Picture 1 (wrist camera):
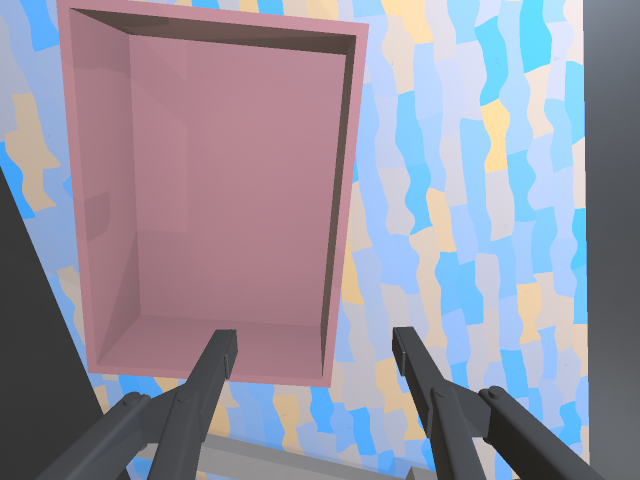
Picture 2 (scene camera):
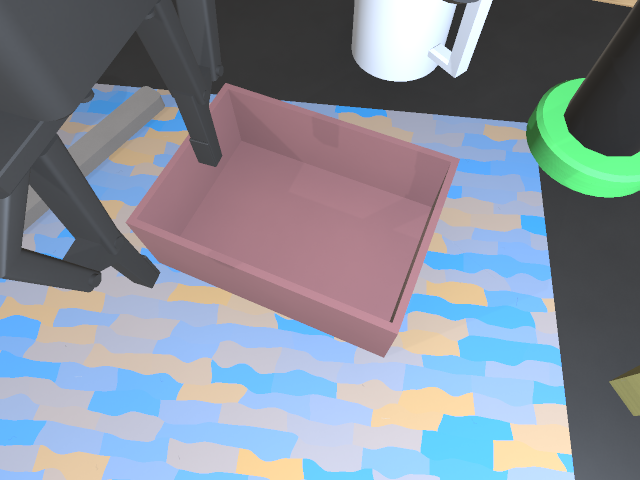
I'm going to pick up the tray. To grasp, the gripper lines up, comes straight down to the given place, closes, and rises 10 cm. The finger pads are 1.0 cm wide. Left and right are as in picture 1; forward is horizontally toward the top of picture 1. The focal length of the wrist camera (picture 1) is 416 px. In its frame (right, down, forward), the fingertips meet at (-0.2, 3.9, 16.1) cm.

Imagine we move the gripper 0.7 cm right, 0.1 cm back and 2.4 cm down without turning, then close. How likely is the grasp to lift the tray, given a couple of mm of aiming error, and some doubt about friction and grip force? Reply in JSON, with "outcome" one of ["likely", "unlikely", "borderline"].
{"outcome": "likely"}

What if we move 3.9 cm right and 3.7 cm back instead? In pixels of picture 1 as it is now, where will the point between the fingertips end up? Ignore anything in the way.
(408, 417)
